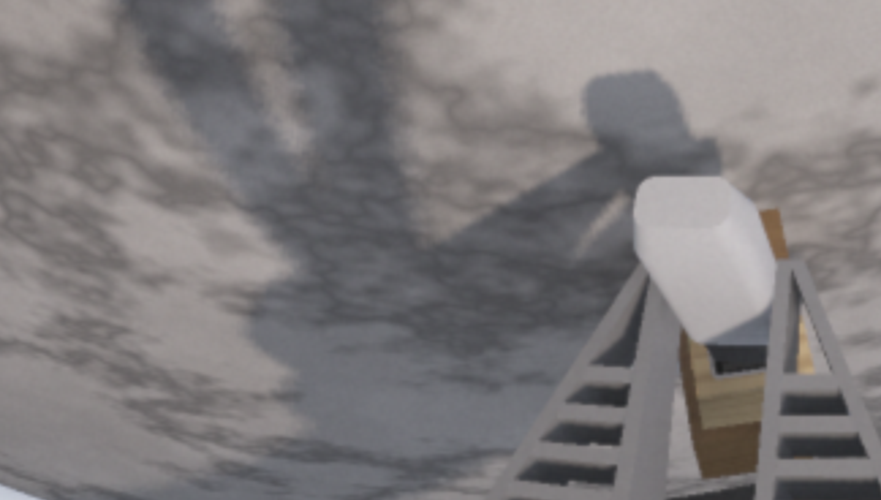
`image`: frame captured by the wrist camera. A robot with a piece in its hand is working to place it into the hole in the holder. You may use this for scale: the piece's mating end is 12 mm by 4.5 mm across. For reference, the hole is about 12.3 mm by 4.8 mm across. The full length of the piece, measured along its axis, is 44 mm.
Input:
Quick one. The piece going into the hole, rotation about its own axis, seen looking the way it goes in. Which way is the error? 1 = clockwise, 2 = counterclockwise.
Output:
1
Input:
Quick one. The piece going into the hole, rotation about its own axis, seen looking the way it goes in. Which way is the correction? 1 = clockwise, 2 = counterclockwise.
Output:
2
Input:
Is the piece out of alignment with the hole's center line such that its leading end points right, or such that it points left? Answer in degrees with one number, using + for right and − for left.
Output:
11
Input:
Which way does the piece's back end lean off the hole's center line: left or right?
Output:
Left
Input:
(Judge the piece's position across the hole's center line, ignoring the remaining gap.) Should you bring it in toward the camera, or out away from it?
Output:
Out away from it
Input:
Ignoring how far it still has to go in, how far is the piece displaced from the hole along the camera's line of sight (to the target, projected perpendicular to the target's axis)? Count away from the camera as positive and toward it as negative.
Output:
-2.9 mm
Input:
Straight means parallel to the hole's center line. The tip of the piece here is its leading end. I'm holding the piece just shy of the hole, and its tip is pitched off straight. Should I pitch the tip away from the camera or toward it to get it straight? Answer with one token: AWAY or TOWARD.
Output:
AWAY
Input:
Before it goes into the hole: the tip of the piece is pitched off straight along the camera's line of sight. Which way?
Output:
Toward the lens
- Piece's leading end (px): [755, 349]
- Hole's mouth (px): [751, 356]
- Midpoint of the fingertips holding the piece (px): [728, 274]
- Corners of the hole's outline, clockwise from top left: [711, 347], [785, 336], [791, 364], [715, 375]
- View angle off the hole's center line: 18 degrees
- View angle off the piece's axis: 24 degrees
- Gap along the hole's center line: 12.5 mm
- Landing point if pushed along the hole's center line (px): [754, 373]
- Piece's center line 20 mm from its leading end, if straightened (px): [756, 300]
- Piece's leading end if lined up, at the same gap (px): [751, 330]
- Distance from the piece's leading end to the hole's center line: 3.0 mm
